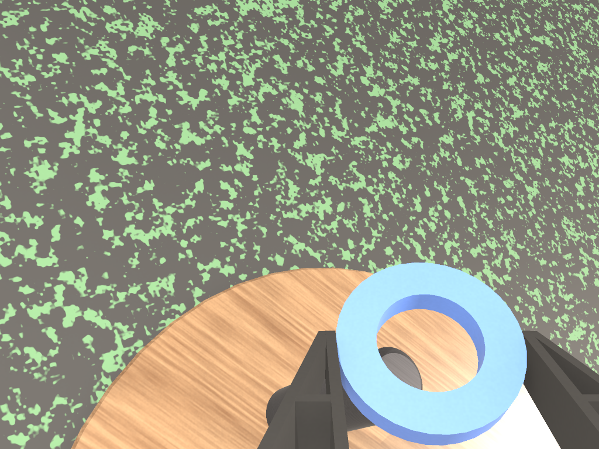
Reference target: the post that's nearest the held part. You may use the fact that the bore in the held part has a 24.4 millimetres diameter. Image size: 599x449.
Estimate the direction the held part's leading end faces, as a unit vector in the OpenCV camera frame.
[0.00, 0.61, 0.79]
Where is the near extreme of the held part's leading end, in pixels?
[346, 393]
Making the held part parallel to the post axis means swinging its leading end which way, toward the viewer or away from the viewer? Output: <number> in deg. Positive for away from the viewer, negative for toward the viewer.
-21
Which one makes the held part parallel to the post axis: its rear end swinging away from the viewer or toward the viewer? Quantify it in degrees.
away, 21 degrees
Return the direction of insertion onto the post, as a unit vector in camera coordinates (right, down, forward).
[-0.45, 0.38, 0.81]
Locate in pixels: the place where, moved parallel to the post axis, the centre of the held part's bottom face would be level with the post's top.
[396, 364]
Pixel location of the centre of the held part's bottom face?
[425, 354]
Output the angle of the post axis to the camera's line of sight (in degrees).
37 degrees
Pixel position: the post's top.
[397, 381]
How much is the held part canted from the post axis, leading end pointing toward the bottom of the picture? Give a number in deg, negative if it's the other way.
20
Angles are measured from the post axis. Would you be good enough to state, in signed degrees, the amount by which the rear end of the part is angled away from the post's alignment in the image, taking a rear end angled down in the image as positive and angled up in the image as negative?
-20°
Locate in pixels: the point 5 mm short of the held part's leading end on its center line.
[428, 344]
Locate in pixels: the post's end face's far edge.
[418, 373]
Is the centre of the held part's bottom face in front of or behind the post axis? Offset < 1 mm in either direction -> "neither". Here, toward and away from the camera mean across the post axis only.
behind
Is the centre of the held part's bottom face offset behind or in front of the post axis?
behind
